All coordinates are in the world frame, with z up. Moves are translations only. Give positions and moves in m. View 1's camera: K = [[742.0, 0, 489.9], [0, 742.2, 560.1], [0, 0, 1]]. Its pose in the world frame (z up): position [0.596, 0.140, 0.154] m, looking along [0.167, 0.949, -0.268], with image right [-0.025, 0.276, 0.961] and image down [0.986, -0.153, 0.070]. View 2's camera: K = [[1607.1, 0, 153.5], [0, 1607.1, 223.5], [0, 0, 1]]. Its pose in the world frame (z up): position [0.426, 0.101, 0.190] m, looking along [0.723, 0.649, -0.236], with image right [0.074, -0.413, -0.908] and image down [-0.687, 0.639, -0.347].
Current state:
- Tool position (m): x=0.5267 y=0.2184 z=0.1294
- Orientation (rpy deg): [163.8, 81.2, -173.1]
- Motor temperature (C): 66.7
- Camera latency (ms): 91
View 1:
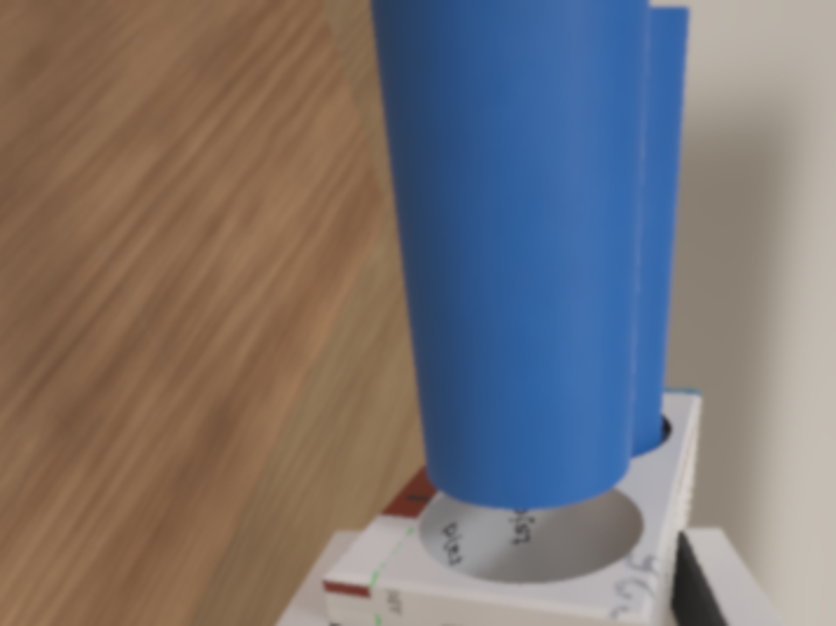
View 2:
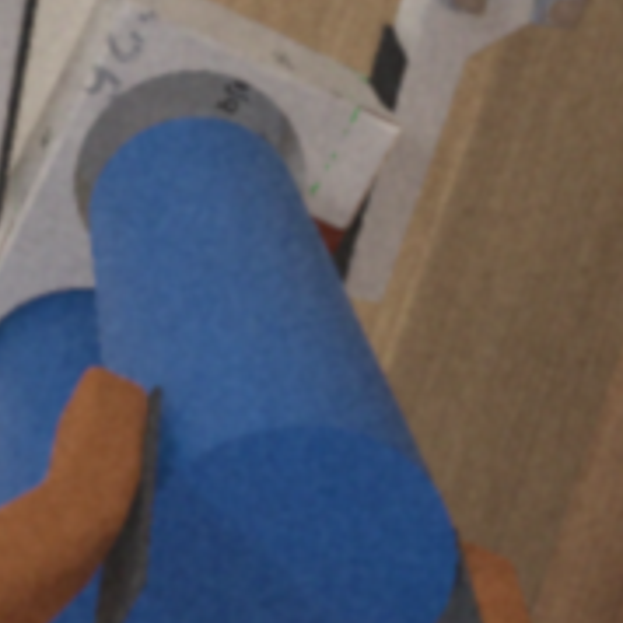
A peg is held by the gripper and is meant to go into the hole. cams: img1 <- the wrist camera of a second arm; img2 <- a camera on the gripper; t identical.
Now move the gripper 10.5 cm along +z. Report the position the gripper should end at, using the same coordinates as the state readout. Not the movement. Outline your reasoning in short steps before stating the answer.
Now at x=0.5267 y=0.2184 z=0.1294
Move by x=0.0000 y=0.0000 z=0.1050
x: 0.5267 + 0.0000 = 0.5267
y: 0.2184 + 0.0000 = 0.2184
z: 0.1294 + 0.1050 = 0.2344
Answer: x=0.5267 y=0.2184 z=0.2344
